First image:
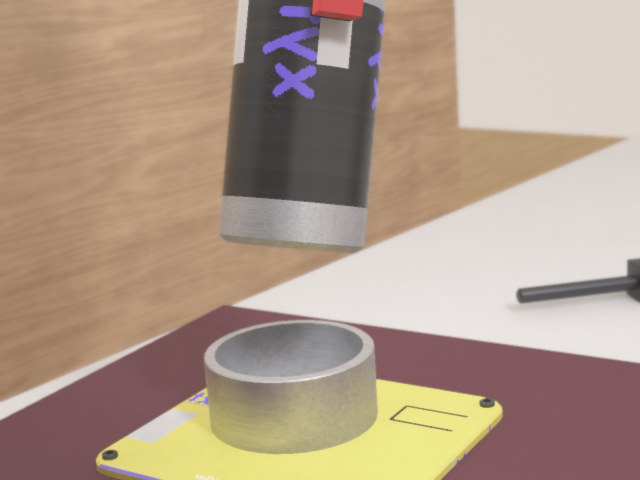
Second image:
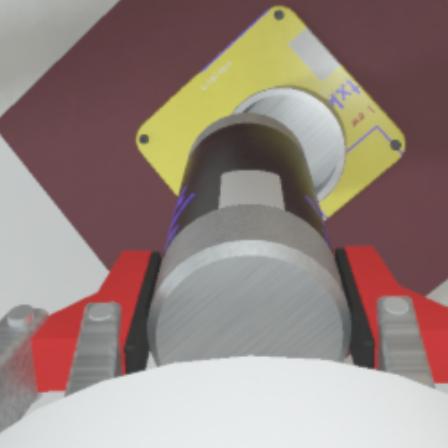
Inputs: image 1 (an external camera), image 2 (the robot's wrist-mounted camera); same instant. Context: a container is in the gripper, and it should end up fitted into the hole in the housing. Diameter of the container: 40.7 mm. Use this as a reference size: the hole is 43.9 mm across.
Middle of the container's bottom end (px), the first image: (290, 247)
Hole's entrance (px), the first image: (288, 348)
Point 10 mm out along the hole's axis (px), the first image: (286, 316)
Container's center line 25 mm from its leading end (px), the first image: (298, 158)
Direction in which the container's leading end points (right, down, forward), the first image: [-0.09, 1.00, 0.01]
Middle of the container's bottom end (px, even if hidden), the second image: (246, 167)
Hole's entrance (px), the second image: (281, 150)
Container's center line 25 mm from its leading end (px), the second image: (247, 201)
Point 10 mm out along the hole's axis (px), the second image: (278, 154)
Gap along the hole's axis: 33 mm
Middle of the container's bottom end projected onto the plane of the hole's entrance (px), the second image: (262, 152)
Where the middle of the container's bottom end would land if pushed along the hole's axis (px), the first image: (299, 356)
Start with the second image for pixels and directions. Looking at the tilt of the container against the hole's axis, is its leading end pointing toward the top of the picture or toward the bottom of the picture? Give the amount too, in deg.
13° up
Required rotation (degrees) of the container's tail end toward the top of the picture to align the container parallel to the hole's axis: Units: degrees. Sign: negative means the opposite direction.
13
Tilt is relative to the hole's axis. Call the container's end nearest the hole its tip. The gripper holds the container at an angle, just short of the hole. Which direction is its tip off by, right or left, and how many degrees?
Left, 11 degrees
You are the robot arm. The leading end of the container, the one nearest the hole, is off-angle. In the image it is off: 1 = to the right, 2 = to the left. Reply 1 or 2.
2
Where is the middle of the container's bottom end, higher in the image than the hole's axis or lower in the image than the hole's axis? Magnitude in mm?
1 mm lower
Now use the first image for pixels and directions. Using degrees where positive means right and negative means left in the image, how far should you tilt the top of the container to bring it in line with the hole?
-10°
